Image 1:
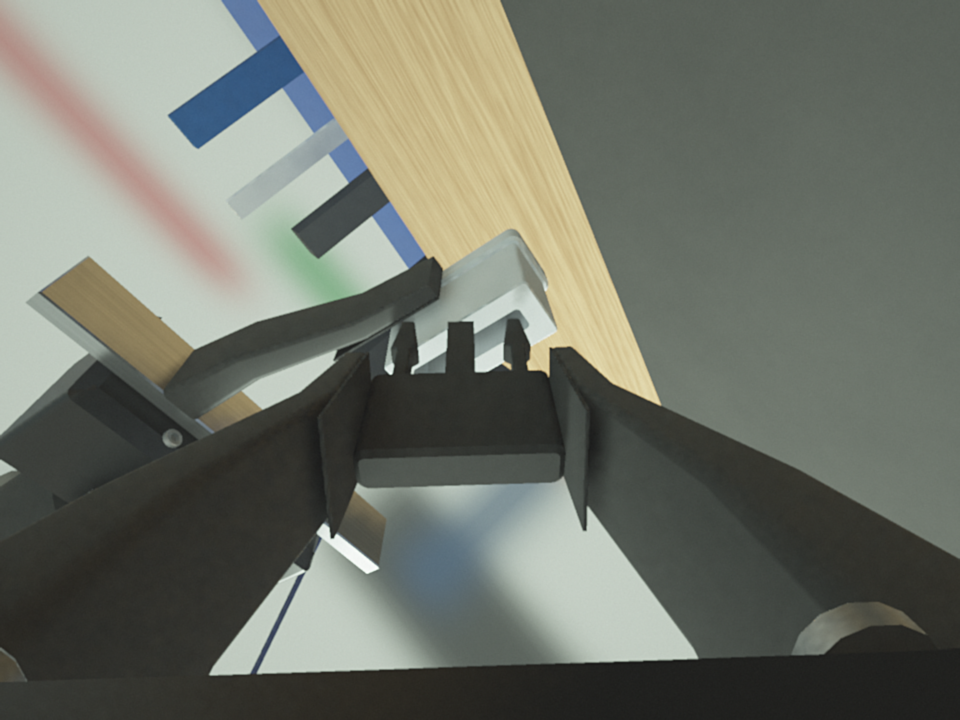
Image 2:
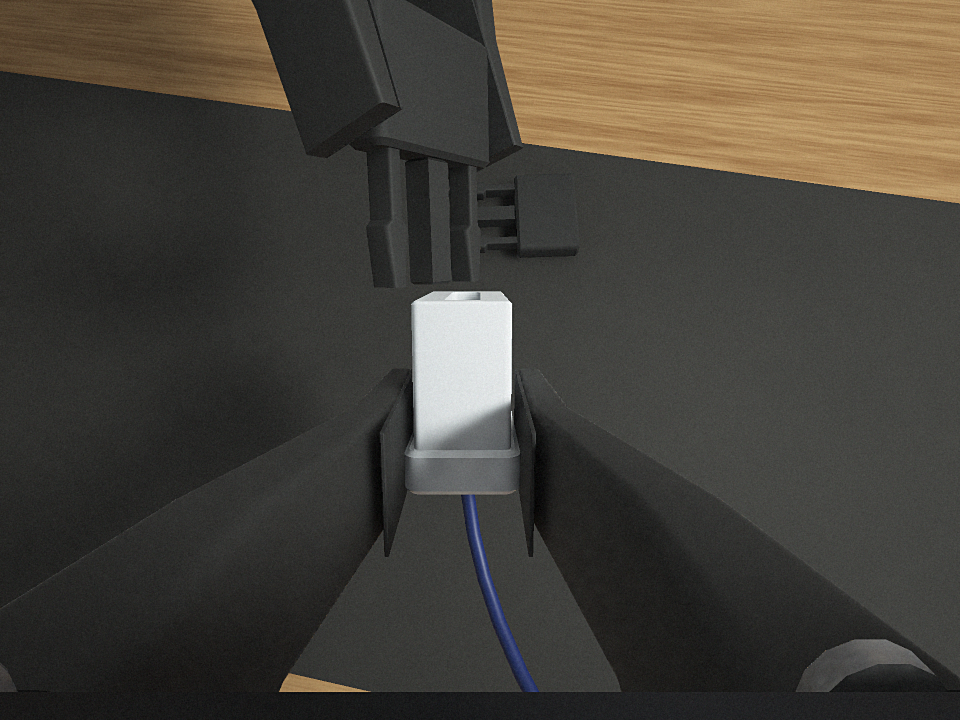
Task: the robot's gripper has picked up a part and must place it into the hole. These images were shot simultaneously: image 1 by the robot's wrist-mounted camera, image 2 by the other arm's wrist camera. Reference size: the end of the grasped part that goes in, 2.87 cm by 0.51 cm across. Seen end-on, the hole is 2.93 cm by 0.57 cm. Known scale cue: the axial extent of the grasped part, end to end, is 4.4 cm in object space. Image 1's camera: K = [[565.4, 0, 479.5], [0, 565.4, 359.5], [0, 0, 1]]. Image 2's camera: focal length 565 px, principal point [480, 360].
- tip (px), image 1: [461, 330]
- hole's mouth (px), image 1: [470, 349]
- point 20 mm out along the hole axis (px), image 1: [473, 401]
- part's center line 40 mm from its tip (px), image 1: [460, 451]
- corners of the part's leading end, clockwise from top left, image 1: [401, 321], [520, 318], [519, 338], [403, 342]
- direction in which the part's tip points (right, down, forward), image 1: [-0.02, -0.53, 0.85]
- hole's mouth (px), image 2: [464, 295]
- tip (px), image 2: [431, 283]
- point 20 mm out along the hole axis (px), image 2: [464, 181]
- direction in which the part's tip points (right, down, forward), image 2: [0.02, 0.98, 0.18]
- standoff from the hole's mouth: 2.1 mm
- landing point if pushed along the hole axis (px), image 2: [431, 295]
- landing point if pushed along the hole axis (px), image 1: [461, 325]
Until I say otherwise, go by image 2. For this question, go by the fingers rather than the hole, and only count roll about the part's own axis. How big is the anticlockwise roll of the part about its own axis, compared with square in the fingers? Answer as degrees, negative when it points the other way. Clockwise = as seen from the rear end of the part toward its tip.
0.0
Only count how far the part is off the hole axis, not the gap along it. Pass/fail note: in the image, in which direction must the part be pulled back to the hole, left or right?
Right
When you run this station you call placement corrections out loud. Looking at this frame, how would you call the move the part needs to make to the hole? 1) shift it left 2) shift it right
2
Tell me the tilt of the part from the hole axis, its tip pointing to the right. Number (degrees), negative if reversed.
1.4
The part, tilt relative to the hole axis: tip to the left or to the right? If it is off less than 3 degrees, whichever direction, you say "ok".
ok
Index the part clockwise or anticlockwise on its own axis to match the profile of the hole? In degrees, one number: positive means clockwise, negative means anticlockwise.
-32.2
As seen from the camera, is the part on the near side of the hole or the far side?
far
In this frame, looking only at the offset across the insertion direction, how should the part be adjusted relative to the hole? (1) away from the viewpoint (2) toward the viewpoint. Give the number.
2
